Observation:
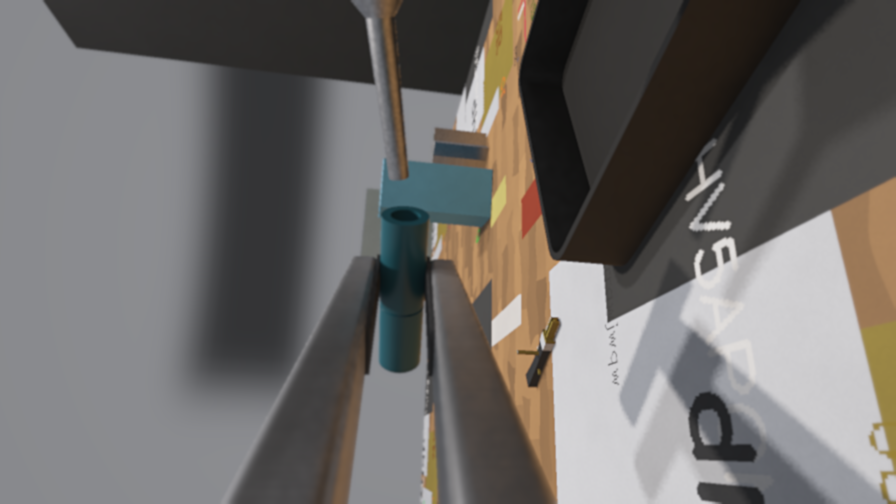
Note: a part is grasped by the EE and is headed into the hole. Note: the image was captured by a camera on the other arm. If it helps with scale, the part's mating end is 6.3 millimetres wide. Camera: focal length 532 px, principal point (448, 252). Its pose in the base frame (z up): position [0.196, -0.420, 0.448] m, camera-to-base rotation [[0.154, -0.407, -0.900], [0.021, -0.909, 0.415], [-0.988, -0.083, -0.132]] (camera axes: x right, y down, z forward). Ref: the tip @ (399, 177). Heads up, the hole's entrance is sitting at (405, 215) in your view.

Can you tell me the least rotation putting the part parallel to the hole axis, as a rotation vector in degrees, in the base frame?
[-5, 6, 0]

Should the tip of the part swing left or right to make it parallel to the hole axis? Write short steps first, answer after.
Tip at (399, 177)
30 mm back along its center line: (384, 49)
If it were straight, that would be at (403, 49)
The difference has a component of 19.3 px left
At about 4.52 px/mm, that's 19.3 / 4.52 = 4.3 mm
Its tail end leans asin(4.3 / 30) = 8° that way, so its tip points right
Answer: Left

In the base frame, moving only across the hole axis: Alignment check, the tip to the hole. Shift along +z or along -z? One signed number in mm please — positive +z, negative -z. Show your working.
Move right ≈ 2.0 mm, along [0.06, 0.02, -1.00]
Move farther from the camera ≈ -0.4 mm, along [-0.61, 0.79, -0.02]
z: 2.0 × -1.0 + -0.4 × -0.02 = -2.0 mm
Answer: -2.0

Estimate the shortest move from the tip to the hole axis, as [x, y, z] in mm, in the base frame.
[0.4, -0.3, -2.0]

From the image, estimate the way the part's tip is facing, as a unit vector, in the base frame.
[-0.77, -0.60, -0.20]

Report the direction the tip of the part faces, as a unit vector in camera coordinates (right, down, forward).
[0.07, 0.88, 0.47]

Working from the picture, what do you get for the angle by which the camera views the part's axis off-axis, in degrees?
70 deg

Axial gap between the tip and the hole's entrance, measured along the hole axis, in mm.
10.2 mm

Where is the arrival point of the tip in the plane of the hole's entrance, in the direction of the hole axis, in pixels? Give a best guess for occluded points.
(397, 214)
